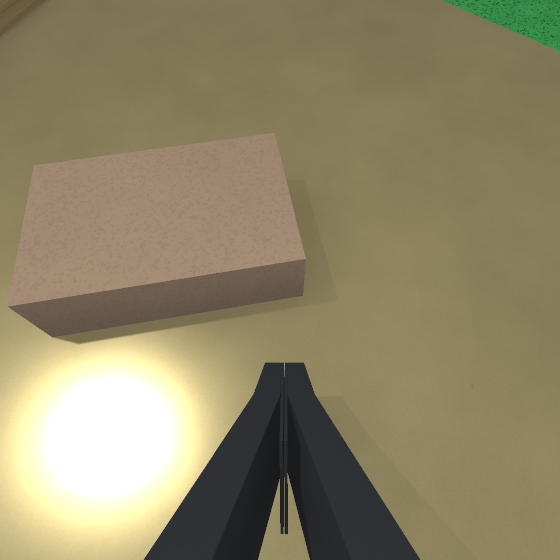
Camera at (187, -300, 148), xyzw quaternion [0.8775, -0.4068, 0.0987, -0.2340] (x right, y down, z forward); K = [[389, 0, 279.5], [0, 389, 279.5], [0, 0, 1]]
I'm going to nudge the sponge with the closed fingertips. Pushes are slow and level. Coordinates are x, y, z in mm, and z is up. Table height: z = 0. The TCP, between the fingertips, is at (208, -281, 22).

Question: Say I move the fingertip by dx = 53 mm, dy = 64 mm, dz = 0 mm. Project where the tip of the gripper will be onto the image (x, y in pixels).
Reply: (249, 198)

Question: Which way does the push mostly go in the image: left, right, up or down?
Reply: up

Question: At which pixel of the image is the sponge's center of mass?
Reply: (168, 230)

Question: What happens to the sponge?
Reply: It slides, and turns counterclockwise by about 35° (seen from above).
